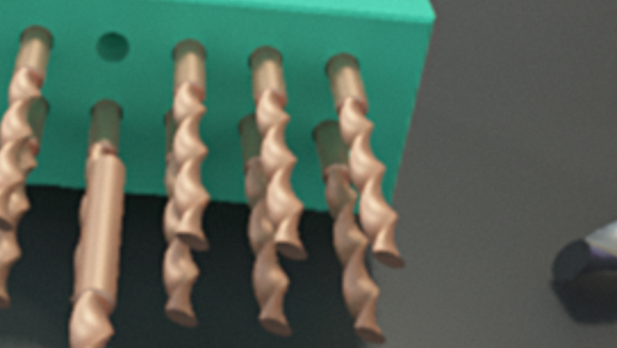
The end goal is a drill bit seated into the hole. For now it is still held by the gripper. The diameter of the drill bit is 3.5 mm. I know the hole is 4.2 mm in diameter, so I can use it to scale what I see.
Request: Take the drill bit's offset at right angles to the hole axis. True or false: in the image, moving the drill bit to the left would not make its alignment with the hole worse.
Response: True
